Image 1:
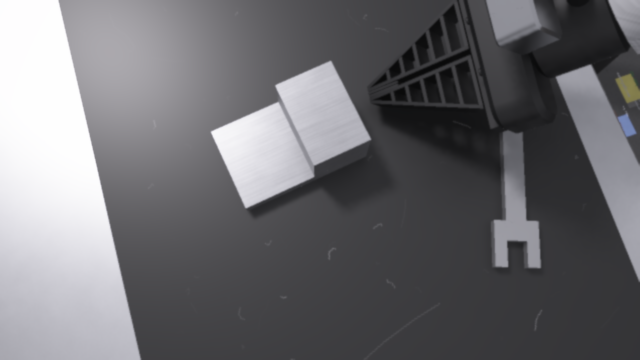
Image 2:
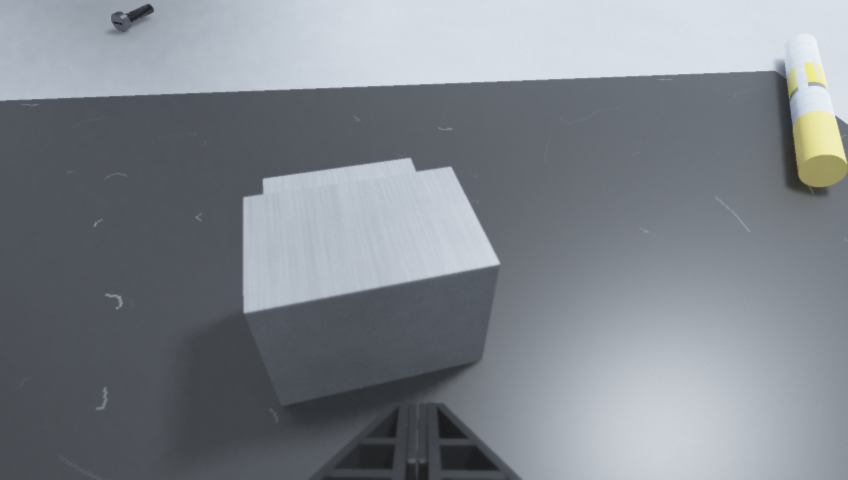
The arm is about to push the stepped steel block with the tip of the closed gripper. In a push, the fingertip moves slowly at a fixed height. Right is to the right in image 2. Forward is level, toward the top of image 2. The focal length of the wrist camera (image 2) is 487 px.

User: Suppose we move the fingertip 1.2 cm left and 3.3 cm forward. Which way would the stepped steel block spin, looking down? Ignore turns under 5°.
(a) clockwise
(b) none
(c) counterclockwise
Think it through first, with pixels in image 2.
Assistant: The push goes from [417, 430] to [378, 317].
In image 2, it goes mostly up.
The center of mass is at [363, 263]. Projected to the push's height, it's at [364, 273].
The push's line passes through the center of mass.
Pushing up, through the center of mass, slides it with almost no turn.
Answer: b

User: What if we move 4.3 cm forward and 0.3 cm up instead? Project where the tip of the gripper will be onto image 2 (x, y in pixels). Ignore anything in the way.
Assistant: [419, 284]

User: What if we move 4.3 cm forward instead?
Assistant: [418, 293]

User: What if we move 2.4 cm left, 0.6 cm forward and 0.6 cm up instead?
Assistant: [318, 393]
